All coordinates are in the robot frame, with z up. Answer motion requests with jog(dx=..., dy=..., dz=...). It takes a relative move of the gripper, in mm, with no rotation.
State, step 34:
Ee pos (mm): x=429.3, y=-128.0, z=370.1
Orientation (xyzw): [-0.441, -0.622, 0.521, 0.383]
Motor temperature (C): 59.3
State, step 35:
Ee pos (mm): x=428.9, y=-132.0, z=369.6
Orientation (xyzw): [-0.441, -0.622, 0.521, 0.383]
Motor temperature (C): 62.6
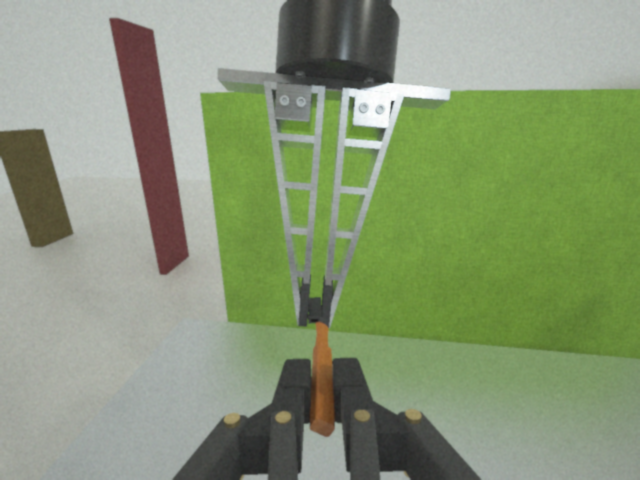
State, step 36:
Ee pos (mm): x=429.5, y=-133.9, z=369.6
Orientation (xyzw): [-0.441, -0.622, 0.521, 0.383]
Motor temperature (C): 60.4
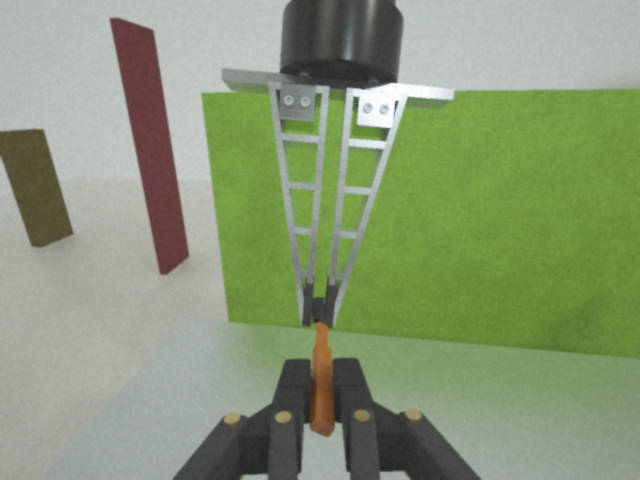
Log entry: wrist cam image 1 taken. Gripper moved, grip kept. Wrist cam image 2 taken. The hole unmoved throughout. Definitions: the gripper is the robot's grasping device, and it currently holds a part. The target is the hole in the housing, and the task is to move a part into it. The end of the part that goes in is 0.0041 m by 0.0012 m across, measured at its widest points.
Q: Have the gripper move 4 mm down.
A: jog(dx=0.0, dy=0.0, dz=-4.0)
